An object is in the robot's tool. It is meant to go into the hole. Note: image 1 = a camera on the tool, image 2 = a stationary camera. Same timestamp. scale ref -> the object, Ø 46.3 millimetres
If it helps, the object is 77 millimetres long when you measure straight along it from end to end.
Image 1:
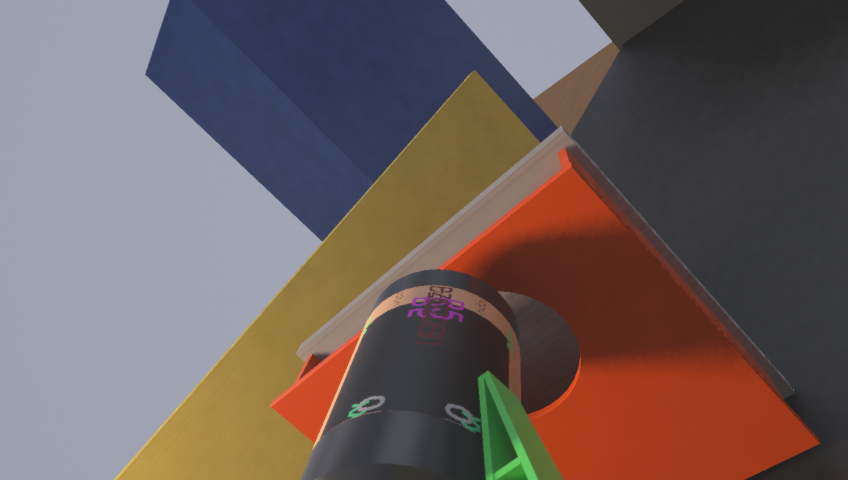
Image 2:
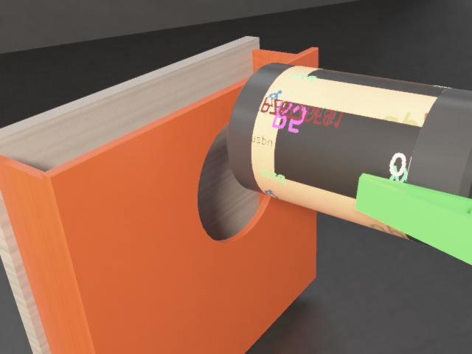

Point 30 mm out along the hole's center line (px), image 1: (496, 424)
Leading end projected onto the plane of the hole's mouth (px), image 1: (447, 313)

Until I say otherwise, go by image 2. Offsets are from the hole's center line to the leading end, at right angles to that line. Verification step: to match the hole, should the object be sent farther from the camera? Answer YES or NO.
YES

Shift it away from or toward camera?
Away
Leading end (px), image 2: (263, 126)
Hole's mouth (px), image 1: (498, 360)
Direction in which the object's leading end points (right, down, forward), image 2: [-0.80, -0.24, 0.55]
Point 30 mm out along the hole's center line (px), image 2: (307, 198)
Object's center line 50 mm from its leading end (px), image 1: (419, 455)
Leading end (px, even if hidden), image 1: (443, 333)
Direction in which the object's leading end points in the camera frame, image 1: [0.14, -0.41, 0.90]
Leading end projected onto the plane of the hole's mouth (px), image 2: (237, 121)
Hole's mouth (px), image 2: (241, 178)
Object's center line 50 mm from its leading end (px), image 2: (395, 157)

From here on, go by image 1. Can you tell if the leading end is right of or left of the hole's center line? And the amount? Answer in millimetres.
Left, 18.5 mm

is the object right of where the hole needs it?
no
